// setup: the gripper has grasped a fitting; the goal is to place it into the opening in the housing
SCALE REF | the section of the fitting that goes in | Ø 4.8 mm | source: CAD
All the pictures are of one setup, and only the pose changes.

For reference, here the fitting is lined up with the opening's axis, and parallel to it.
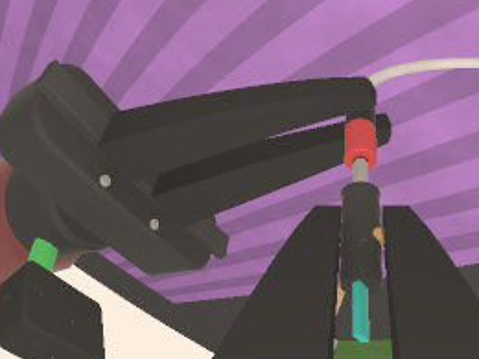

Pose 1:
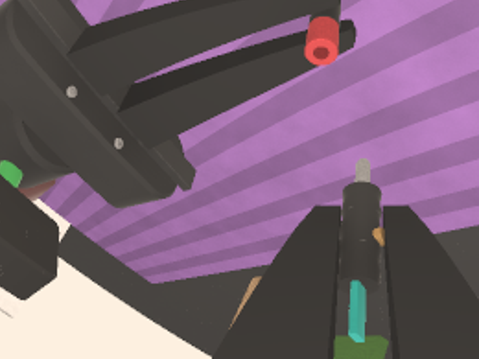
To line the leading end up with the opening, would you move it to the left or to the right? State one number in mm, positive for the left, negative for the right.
15.1
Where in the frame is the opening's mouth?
(321, 53)
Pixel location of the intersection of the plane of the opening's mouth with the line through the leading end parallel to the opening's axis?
(362, 112)

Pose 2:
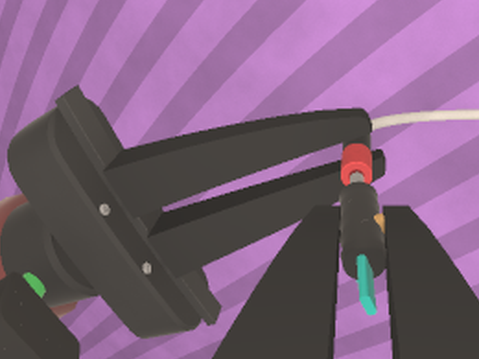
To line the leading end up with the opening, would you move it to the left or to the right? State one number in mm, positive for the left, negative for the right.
0.0
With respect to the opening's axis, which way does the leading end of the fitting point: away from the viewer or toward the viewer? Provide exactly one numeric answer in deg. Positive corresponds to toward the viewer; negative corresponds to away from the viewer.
0
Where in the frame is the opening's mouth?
(356, 176)
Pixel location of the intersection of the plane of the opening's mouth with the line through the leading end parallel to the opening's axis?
(356, 176)

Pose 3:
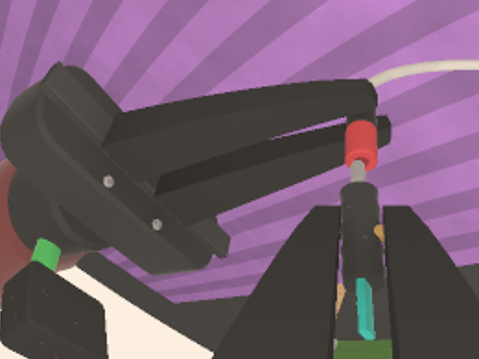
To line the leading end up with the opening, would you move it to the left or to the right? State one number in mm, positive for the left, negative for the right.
-1.3
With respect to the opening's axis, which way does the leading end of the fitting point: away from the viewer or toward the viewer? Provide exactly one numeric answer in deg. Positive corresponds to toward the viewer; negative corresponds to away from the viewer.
-3
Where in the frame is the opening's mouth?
(361, 162)
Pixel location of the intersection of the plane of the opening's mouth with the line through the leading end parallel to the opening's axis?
(357, 160)

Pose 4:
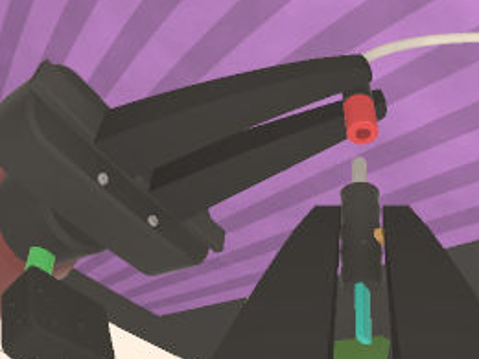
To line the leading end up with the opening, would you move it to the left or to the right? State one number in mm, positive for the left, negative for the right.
-2.6
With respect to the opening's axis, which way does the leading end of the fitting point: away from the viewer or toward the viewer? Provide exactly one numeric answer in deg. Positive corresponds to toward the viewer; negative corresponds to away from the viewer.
2
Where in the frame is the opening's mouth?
(362, 134)
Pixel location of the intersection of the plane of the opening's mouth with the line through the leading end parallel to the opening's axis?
(355, 138)

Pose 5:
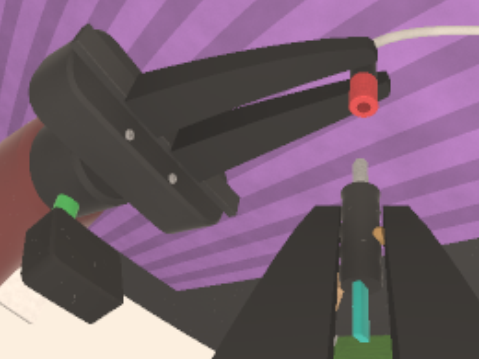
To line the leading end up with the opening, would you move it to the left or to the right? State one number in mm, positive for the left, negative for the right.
-1.3
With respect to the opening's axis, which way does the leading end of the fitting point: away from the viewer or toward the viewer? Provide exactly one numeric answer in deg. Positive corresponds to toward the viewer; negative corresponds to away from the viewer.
0
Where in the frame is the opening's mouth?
(363, 107)
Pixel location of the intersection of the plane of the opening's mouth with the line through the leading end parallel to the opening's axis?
(360, 102)

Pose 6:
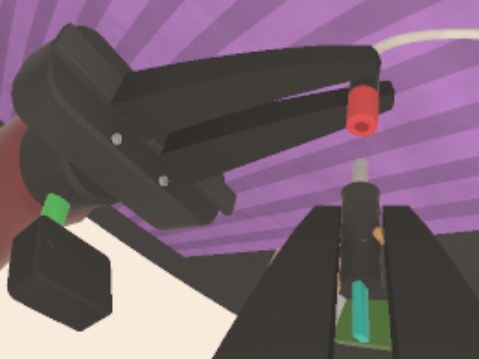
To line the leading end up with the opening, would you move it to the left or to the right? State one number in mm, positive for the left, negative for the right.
0.2
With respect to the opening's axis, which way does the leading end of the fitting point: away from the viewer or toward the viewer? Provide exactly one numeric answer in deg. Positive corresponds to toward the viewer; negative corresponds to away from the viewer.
-5
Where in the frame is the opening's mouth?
(361, 127)
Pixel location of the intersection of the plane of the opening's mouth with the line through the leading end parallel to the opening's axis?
(362, 132)

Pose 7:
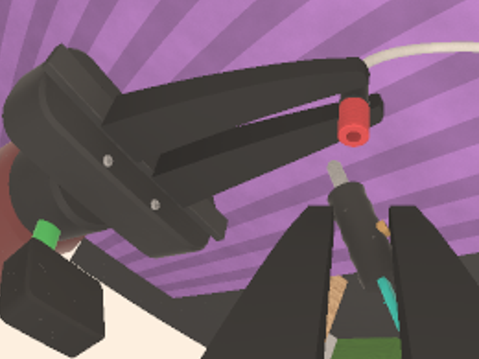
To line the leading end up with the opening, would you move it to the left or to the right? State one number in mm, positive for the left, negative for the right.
-6.7
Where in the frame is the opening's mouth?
(353, 136)
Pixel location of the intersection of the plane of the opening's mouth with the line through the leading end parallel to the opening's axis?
(334, 137)
